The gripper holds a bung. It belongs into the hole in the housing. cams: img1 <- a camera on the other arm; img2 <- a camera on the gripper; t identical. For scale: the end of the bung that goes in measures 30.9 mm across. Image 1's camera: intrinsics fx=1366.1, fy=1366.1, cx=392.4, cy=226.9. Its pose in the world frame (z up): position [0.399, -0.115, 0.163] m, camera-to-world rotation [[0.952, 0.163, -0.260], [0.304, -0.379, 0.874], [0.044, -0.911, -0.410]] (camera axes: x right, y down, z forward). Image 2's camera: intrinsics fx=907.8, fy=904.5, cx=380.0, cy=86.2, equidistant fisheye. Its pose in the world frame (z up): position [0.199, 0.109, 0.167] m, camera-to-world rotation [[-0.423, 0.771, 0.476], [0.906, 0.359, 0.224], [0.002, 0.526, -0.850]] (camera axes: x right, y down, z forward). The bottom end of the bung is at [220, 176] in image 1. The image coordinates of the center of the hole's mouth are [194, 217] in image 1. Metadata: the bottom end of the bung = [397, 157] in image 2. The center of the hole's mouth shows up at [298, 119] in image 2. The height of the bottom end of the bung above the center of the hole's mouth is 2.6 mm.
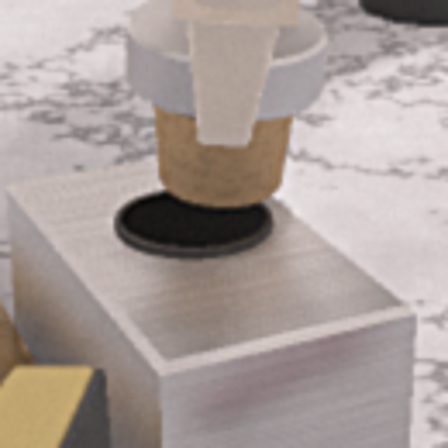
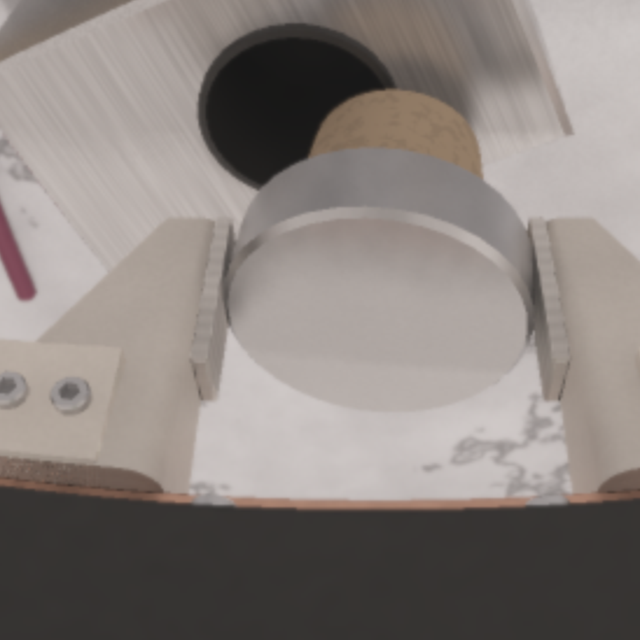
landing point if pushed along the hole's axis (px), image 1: [220, 187]
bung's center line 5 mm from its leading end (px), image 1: [221, 157]

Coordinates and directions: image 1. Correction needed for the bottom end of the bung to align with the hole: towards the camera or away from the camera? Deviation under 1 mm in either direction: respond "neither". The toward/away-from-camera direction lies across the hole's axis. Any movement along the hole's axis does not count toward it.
towards

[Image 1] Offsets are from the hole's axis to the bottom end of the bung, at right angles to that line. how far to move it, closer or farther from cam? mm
closer, 16.5 mm

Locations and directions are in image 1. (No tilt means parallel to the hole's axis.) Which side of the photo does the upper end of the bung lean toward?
The right.
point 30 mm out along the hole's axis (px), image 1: [192, 85]
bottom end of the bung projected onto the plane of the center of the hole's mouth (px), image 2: [397, 148]
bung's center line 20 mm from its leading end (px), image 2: [386, 241]

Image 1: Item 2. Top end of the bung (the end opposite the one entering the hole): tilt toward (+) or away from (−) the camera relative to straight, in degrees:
5°

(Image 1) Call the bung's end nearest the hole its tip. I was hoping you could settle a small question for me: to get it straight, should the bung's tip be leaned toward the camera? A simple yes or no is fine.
Yes

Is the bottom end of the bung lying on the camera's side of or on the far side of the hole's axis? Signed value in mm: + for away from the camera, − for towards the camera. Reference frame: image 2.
5.0
